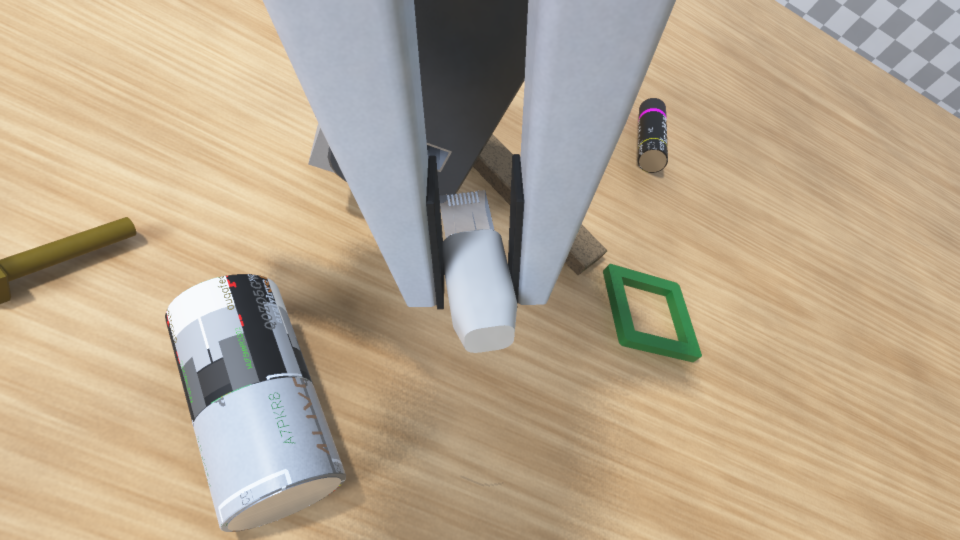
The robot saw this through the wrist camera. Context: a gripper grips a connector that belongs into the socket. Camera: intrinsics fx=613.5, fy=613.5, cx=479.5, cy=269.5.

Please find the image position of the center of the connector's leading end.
(462, 201)

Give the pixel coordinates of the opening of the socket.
(424, 154)

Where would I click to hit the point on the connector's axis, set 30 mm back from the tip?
(481, 300)

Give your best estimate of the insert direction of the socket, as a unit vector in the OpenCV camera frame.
[-0.02, -0.77, 0.64]

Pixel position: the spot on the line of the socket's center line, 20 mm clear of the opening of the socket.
(421, 202)

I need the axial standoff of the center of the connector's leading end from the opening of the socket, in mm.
28.2 mm

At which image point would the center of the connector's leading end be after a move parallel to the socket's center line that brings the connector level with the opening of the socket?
(462, 130)

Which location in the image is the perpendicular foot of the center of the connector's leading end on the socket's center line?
(420, 224)

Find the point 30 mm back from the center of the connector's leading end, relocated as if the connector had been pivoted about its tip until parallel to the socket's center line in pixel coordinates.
(462, 296)

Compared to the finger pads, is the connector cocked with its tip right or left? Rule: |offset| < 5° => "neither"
Left

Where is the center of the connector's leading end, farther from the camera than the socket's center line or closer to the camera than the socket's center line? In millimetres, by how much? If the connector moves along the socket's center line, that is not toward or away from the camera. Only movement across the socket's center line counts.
Closer, 9.1 mm

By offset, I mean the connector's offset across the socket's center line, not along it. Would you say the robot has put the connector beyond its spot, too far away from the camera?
No

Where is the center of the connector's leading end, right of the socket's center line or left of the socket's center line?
Right

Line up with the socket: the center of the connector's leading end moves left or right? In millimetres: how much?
Left, 10.4 mm

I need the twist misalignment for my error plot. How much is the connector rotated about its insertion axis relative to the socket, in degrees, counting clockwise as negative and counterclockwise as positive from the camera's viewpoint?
26°

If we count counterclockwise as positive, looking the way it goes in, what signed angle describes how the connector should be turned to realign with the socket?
-26°

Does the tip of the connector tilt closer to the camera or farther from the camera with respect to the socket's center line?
Closer
